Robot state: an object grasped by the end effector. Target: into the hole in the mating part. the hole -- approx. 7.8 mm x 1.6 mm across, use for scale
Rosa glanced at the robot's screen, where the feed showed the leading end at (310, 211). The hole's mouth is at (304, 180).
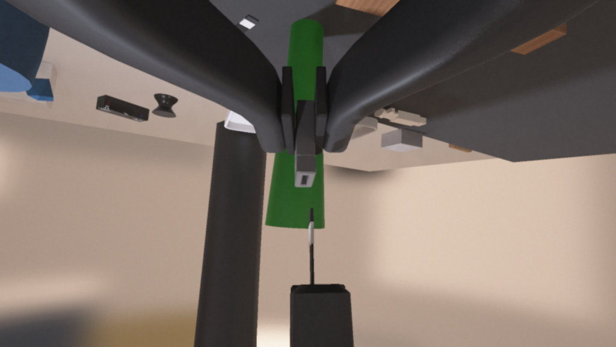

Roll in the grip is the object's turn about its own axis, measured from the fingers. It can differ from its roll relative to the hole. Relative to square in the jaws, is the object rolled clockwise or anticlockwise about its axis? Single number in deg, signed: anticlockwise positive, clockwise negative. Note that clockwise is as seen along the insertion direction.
0.0
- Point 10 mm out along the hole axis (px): (305, 214)
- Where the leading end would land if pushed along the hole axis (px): (310, 188)
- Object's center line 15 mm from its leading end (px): (311, 263)
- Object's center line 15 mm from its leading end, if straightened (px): (311, 263)
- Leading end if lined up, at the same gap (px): (305, 204)
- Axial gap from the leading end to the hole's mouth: 7 mm
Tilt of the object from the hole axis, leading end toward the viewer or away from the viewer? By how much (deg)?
0.0 deg
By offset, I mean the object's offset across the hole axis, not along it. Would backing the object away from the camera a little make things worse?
Yes
